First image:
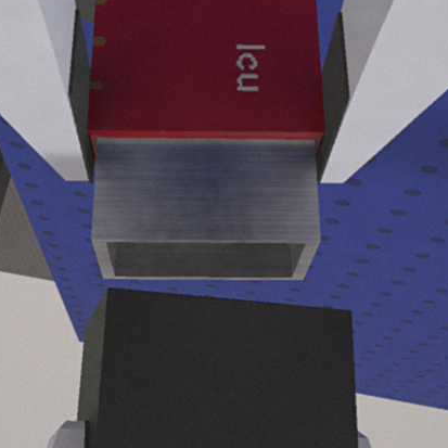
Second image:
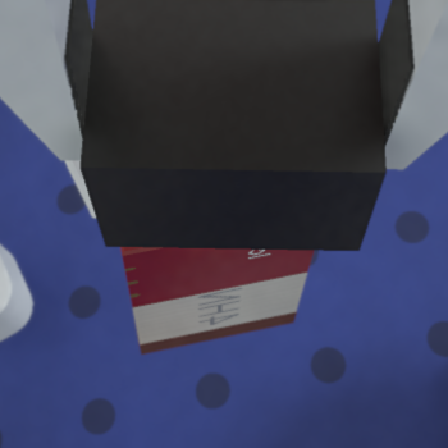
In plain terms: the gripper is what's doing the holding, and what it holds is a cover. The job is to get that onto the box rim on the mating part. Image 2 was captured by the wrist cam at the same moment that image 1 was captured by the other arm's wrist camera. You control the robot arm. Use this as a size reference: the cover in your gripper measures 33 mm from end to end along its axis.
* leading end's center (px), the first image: x=211, y=317
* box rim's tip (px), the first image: x=204, y=261
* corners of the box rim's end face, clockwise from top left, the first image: x=91, y=239, x=320, y=240, x=302, y=280, x=103, y=278
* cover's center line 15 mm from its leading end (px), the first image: x=209, y=405
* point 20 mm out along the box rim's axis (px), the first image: x=204, y=382
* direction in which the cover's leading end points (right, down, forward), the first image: [0.03, -0.90, 0.44]
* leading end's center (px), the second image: x=233, y=170
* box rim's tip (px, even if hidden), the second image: x=211, y=134
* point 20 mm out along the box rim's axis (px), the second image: x=212, y=81
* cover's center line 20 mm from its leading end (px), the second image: x=233, y=119
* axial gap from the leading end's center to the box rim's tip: 7.0 mm
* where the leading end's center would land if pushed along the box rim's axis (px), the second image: x=232, y=186
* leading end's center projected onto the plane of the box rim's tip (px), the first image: x=211, y=278

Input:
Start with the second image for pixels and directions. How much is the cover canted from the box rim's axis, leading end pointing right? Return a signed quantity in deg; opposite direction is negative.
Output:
1

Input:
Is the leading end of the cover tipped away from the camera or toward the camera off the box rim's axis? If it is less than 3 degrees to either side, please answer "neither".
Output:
neither

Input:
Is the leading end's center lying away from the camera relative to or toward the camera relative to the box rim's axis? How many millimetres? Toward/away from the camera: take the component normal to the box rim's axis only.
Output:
10.1 mm toward

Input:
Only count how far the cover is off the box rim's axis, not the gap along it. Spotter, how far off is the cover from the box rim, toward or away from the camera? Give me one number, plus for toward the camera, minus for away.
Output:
+10.1 mm

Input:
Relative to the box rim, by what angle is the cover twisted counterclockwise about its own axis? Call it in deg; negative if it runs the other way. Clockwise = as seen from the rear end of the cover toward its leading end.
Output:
-13

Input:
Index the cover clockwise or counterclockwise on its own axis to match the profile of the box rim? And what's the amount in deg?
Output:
13 degrees counterclockwise

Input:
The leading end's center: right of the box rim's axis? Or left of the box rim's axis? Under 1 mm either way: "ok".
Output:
right

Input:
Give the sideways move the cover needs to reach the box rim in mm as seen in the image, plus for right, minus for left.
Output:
-4.1 mm

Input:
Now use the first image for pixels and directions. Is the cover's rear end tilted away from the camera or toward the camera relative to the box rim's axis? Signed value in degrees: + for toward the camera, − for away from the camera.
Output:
0
